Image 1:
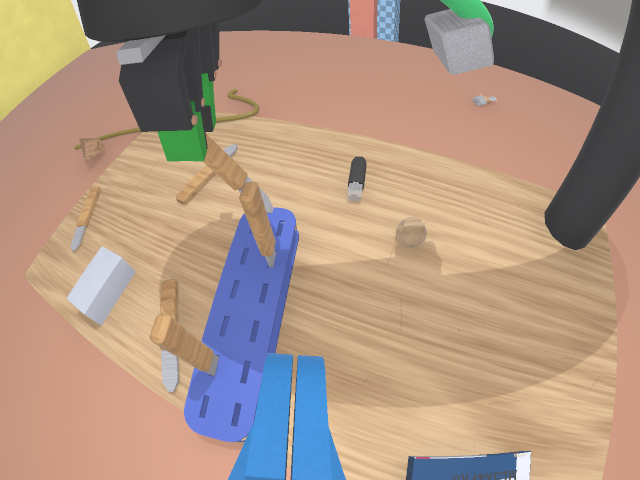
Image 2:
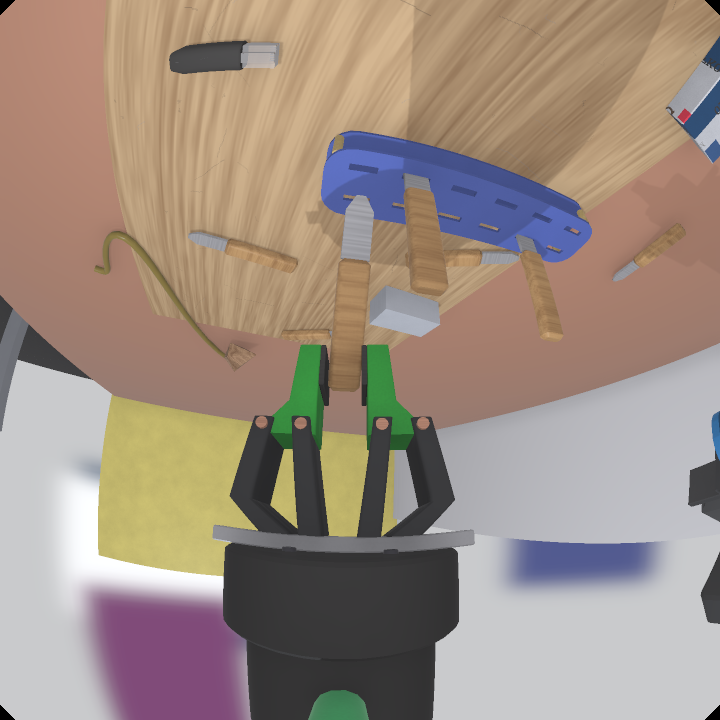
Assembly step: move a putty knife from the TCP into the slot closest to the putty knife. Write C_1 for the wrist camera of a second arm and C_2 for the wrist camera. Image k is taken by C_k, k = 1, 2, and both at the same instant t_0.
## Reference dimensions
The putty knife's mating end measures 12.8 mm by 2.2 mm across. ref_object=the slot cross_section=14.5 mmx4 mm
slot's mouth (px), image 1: (280, 227)
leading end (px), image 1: (272, 210)
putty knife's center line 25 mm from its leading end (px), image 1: (249, 189)
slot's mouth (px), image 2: (363, 168)
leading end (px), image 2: (361, 195)
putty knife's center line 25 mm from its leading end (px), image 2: (356, 246)
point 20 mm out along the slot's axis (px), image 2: (362, 192)
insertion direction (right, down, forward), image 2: [0.03, -0.93, 0.36]
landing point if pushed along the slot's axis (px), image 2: (362, 172)
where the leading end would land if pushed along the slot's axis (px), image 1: (277, 227)
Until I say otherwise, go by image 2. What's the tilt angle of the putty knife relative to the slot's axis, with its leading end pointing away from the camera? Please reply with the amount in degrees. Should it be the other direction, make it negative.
-28
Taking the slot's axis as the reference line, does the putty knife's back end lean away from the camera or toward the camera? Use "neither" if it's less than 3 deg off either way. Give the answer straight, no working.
away
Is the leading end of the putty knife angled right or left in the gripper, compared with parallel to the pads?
right
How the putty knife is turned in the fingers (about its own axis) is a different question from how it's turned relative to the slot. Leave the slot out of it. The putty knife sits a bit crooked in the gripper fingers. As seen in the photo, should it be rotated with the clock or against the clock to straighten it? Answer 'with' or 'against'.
against
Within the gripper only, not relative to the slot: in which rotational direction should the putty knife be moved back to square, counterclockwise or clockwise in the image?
Counterclockwise
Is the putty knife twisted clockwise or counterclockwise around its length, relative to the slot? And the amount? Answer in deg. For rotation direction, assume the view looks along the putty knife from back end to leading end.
clockwise, 3 deg
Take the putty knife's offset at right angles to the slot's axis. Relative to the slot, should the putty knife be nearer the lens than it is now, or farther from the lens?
Nearer
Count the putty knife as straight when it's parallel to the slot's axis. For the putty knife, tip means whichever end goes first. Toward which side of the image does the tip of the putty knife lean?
Right
